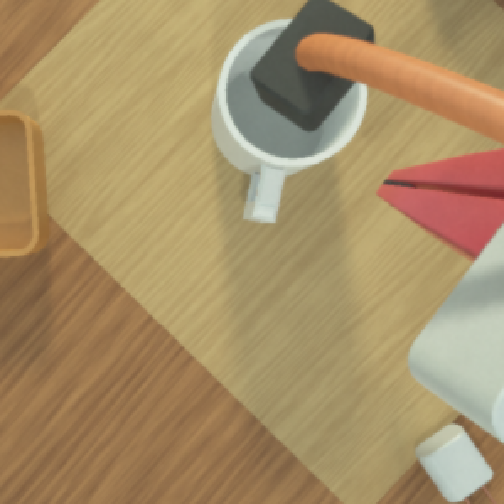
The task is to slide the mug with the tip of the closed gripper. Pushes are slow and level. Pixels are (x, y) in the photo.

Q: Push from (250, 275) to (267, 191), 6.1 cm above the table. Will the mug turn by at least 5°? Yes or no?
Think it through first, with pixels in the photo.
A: In the photo, it goes mostly up.
The center of mass is at (276, 119). Projected to the push's height, it's at (282, 113).
The push's line passes through the center of mass.
Pushing up, through the center of mass, slides it with almost no turn.
Answer: No
